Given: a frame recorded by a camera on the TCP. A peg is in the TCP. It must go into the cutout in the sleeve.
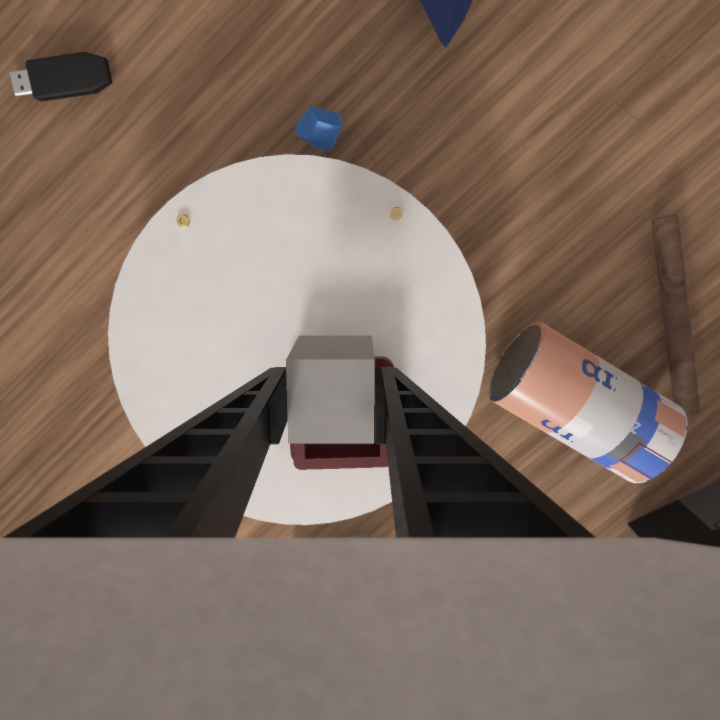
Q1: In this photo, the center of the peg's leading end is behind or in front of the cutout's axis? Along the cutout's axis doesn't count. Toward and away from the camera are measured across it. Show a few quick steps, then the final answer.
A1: Tip at (335,371), cutout at (341,421)
Gap along the axis ≈ 10.2 mm
Pushed straight in, it lands at (336,363)
Its miss has a component of 57.4 px toward the viewer
Scale that way ≈ 2.98 px/mm
Offset = 57.4 / 2.98 = 19.3 mm
=> in front

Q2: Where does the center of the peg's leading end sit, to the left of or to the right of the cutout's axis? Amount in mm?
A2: 3.6 mm left

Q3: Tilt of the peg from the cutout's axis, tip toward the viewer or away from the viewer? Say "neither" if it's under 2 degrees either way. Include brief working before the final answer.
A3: Tip at (335,371)
30 mm back along its center line: (331,398)
If it were straight, that would be at (331,398)
The difference has a component of 0.0 px away from the viewer
At about 3.74 px/mm, that's 0.0 / 3.74 = 0.0 mm
Its rear end leans asin(0.0 / 30) = 0° that way
=> neither
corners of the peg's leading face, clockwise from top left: (298,335), (371,335), (371,405), (300,405)
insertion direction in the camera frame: [0.00, -0.22, 0.98]
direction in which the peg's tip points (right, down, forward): [0.00, -0.22, 0.98]
